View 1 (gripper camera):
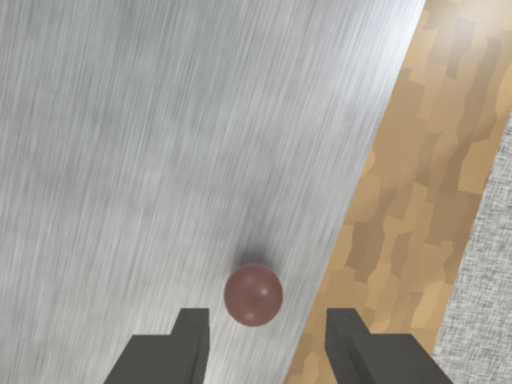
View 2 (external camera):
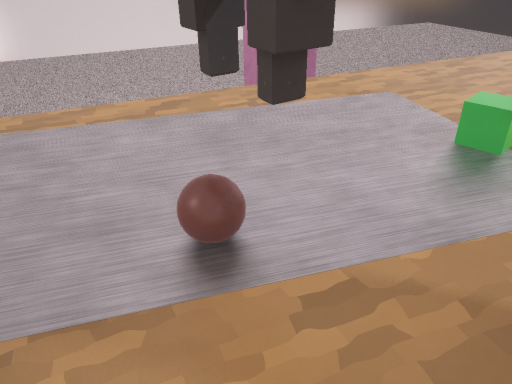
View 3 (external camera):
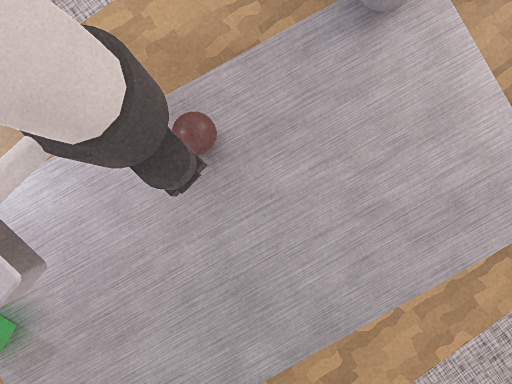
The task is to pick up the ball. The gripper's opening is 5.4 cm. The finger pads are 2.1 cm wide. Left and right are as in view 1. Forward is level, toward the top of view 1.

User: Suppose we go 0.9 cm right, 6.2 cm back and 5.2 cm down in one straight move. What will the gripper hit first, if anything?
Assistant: Nothing
